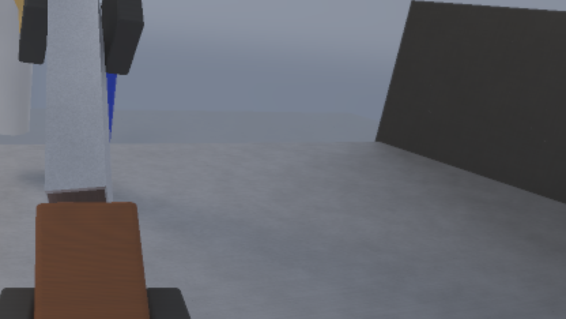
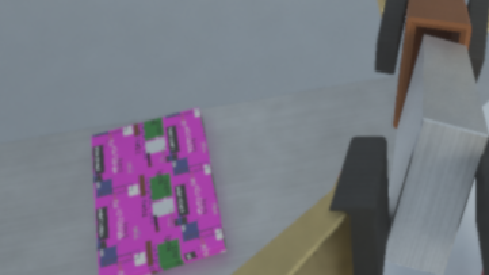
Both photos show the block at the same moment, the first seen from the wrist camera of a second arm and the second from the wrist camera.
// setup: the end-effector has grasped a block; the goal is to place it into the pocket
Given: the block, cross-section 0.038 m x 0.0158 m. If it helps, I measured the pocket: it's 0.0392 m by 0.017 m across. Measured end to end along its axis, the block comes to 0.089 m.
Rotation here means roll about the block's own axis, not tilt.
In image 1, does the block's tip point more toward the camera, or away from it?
toward

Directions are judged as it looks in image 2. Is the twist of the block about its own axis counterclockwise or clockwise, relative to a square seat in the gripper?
clockwise
